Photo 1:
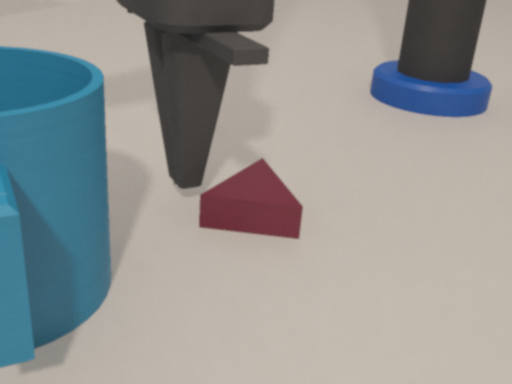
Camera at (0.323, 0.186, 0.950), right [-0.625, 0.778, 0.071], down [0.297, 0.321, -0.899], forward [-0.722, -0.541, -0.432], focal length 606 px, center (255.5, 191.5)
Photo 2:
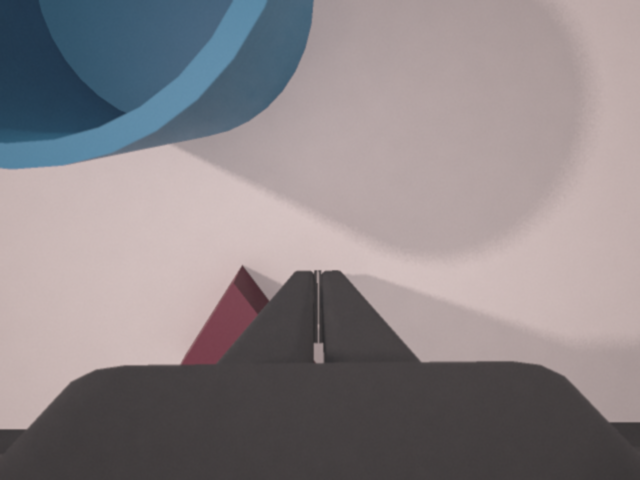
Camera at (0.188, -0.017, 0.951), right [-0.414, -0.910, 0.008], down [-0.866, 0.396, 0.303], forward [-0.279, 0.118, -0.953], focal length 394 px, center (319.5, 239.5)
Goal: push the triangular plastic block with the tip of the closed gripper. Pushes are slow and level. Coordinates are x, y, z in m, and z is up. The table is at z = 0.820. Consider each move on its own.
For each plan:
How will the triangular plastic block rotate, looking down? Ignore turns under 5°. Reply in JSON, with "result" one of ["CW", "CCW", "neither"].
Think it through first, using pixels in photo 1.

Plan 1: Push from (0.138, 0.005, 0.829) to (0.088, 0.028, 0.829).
Center of mass: (254, 200)
Path: (185, 182) to (287, 167)
Looking along the push, its line passes 0.025 m left of the center of mass.
Pushing on the left turns it clockwise.
Answer: {"result": "CW"}

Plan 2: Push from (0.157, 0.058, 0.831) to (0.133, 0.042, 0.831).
Center of mass: (254, 200)
Path: (246, 233) to (253, 202)
The line of the push goes through the center of mass.
That leaves almost no lever to turn it.
Answer: {"result": "neither"}
